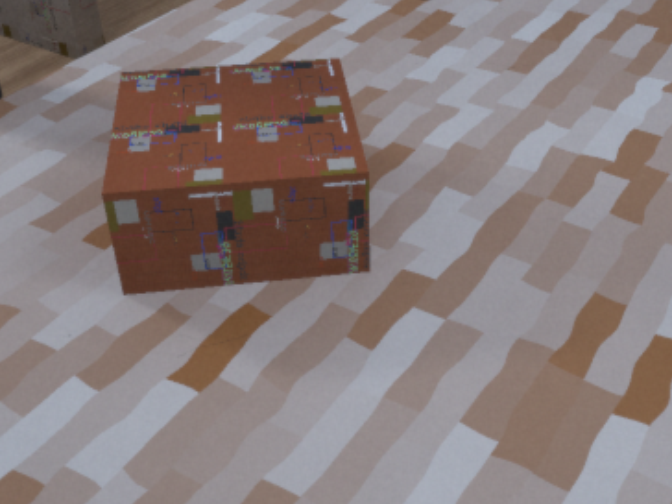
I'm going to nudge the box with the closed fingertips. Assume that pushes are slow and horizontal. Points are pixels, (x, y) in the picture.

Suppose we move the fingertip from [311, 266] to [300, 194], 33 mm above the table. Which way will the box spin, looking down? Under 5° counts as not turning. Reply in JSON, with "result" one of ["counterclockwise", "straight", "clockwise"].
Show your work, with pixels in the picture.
In the picture, it goes mostly up.
The center of mass is at [239, 167].
The push's line passes right of the center of mass.
Pushing up, right of the center of mass, turns it counterclockwise.
Answer: {"result": "counterclockwise"}
